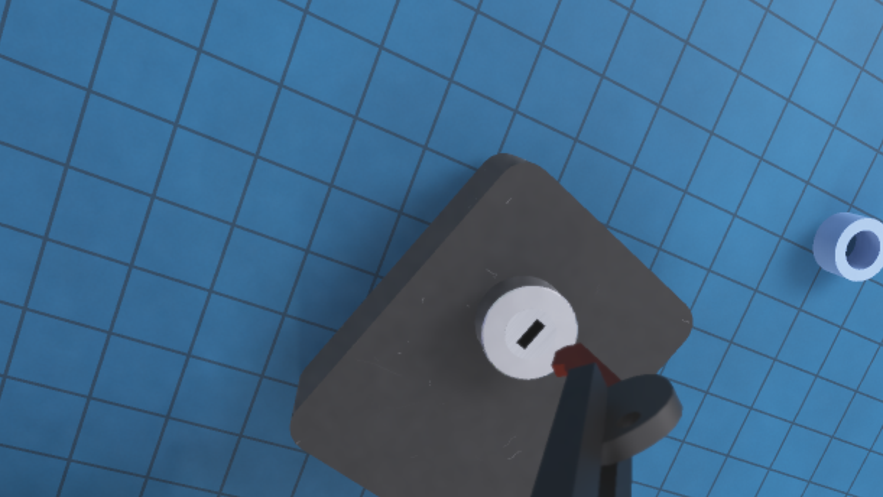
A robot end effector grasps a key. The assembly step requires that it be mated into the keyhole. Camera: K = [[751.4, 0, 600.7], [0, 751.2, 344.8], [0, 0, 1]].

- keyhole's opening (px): [530, 334]
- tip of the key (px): [562, 354]
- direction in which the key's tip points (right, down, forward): [-0.28, -0.24, 0.93]
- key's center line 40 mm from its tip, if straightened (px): [625, 435]
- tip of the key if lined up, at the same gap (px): [576, 398]
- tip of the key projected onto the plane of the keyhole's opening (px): [519, 298]

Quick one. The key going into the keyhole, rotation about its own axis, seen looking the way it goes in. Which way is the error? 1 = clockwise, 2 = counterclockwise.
1

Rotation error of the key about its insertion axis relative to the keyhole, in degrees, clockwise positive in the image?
+21

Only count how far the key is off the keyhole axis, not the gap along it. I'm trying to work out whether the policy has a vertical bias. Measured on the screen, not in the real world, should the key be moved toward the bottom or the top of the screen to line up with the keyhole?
Bottom

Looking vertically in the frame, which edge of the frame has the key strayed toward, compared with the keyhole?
The top edge

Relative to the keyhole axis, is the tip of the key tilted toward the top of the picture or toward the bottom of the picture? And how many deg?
down, 4°

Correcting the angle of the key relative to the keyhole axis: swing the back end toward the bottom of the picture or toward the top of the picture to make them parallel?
down
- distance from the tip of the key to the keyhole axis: 10.5 mm
